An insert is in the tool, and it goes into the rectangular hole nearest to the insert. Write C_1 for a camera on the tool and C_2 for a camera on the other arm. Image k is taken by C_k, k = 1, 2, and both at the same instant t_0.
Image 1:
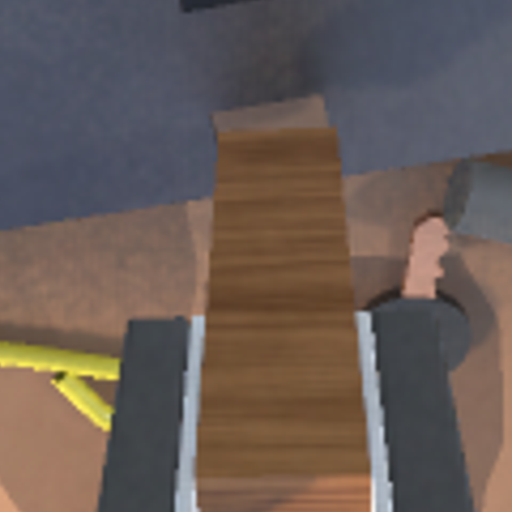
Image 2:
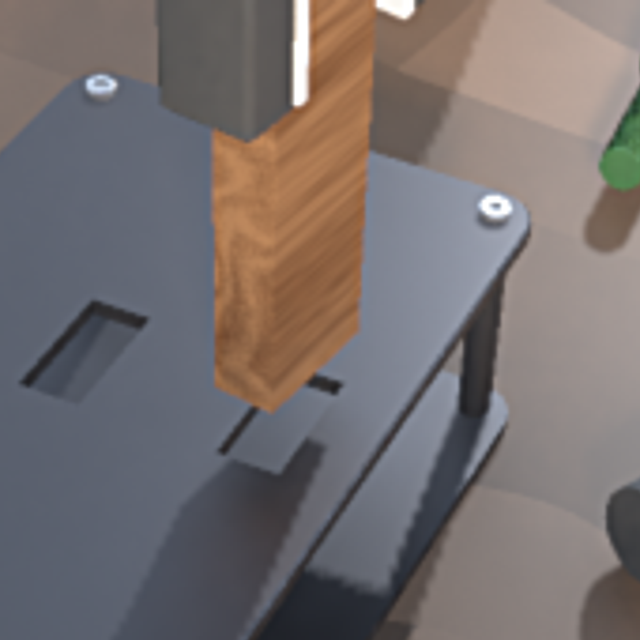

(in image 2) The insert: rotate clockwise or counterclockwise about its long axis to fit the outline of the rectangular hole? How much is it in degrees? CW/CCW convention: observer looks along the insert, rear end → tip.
counterclockwise, 8 degrees
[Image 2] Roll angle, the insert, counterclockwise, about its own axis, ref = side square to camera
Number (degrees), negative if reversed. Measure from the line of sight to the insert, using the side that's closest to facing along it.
-33
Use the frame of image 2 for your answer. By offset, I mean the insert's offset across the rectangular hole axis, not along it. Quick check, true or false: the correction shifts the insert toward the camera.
True
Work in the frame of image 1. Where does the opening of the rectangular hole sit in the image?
[269, 125]
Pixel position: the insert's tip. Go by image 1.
[278, 150]
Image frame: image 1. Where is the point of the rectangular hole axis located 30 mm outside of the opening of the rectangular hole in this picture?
[270, 235]
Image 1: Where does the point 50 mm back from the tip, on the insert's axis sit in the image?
[281, 373]
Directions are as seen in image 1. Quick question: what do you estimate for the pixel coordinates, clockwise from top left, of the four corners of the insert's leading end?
[218, 131], [337, 126], [338, 169], [222, 174]
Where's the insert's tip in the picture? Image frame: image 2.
[288, 359]
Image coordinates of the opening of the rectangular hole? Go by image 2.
[281, 417]
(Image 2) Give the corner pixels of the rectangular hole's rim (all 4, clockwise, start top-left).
[284, 362], [345, 383], [278, 474], [215, 452]
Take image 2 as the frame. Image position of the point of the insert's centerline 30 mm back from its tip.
[292, 142]
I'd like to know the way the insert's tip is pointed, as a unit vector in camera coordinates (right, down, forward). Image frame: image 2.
[-0.05, 0.61, 0.79]
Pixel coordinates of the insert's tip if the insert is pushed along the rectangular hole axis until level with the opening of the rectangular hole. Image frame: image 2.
[286, 410]
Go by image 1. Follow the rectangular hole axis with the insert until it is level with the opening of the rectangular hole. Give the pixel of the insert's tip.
[278, 124]
